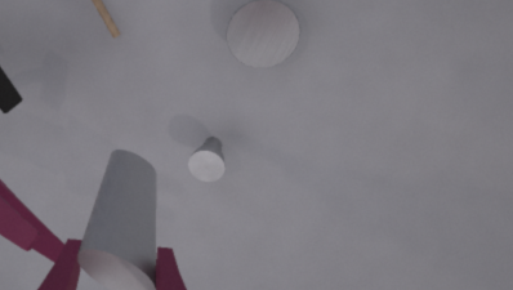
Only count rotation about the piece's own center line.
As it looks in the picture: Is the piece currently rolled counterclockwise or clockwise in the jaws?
clockwise
